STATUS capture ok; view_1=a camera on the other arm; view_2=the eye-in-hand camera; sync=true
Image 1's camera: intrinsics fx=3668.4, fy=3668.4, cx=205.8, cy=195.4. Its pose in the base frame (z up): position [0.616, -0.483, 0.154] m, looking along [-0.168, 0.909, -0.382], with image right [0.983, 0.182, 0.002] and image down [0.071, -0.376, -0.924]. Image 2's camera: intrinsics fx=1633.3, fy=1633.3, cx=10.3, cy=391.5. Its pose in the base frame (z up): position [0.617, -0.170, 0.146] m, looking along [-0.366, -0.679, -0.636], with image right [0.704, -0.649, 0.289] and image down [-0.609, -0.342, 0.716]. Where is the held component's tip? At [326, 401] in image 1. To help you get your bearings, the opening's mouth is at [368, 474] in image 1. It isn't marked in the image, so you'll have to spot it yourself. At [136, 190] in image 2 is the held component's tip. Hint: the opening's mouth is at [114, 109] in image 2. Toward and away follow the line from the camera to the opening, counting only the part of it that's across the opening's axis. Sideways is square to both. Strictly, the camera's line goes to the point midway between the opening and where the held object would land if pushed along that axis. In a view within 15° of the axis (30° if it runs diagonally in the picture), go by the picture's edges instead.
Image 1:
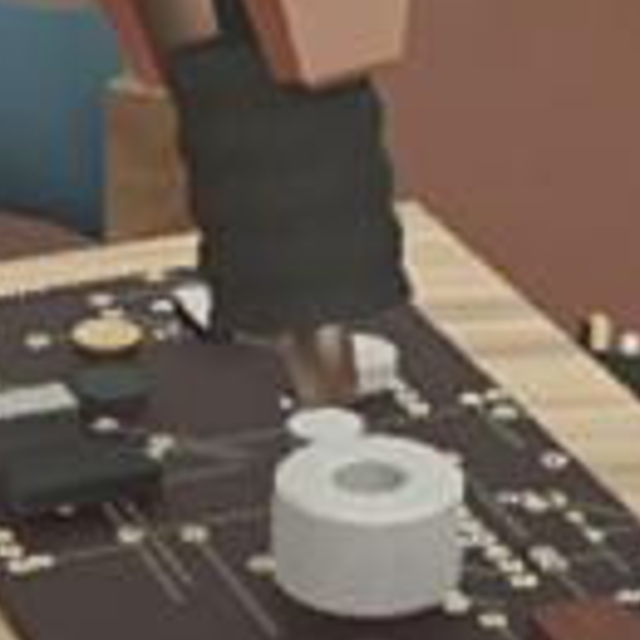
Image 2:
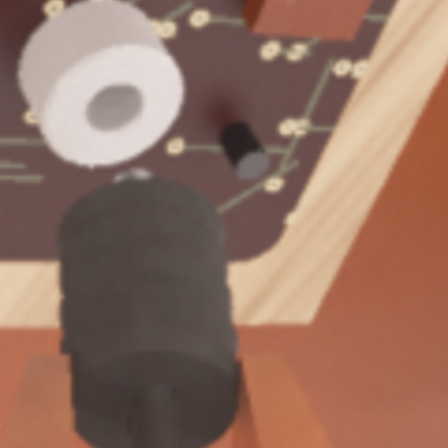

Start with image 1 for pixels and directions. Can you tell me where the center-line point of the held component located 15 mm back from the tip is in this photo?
[288, 180]

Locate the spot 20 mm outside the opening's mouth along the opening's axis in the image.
[374, 200]

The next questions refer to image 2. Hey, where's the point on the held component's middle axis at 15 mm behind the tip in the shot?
[146, 316]

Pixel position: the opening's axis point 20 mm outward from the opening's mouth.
[198, 264]

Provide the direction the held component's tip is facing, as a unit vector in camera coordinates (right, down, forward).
[0.00, -0.75, 0.67]

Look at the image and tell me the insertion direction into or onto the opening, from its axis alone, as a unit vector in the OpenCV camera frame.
[-0.29, -0.72, 0.64]

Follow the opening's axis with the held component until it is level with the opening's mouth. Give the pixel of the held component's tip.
[111, 143]

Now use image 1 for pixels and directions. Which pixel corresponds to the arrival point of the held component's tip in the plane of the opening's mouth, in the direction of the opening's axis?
[325, 488]

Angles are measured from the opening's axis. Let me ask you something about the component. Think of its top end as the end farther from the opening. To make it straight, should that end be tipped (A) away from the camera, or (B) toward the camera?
B

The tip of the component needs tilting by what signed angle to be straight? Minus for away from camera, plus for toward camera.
-13°

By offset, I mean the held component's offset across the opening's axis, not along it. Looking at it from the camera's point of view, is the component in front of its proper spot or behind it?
front

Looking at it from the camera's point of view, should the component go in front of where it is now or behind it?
behind

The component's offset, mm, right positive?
-2.9 mm

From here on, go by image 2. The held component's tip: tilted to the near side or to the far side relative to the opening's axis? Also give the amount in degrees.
7° to the far side

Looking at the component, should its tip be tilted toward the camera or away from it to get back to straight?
toward

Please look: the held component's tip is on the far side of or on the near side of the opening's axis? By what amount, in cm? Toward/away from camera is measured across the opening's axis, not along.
0.33 cm to the far side

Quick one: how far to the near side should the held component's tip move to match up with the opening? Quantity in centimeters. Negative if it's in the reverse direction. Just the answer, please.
0.33
